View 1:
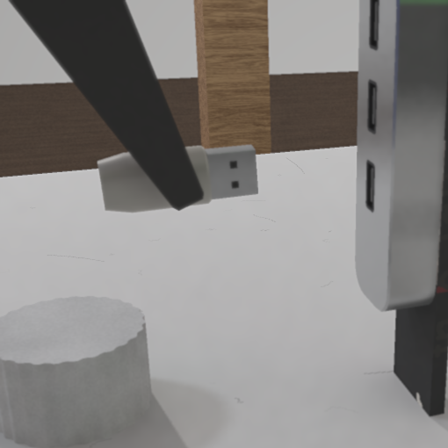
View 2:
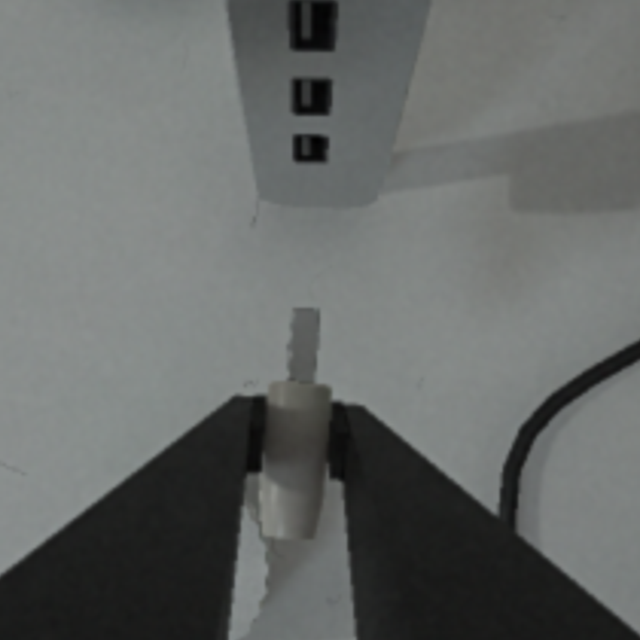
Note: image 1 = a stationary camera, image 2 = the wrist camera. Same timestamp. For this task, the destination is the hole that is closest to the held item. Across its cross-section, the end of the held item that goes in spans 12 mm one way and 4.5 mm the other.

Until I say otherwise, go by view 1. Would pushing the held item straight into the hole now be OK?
Not yet. Swing the held item's tail end 2° up in the image and 3° closer to the camera, pivoting on its tip. Twist it 3° counterclockwise, as seen from its tail end. Shift the held item 6.7 mm down in the image and 2.5 mm farther from the camera. Then push it straight in.
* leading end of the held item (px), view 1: (255, 169)
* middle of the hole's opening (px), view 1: (370, 186)
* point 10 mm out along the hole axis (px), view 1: (335, 189)
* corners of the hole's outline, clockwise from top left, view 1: (367, 162), (374, 166), (372, 210), (366, 204)
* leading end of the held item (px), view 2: (305, 312)
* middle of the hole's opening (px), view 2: (310, 149)
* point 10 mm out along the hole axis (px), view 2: (308, 202)
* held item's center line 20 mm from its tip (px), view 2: (296, 432)
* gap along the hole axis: 31.6 mm
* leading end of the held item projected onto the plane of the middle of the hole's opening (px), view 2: (312, 134)
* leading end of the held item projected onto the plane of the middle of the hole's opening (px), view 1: (371, 161)
